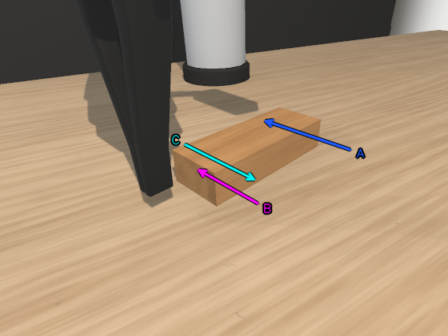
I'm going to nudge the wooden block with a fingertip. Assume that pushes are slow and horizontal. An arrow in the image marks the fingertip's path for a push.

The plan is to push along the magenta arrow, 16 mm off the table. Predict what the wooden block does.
It slides, and turns clockwise by about 15° (seen from above).
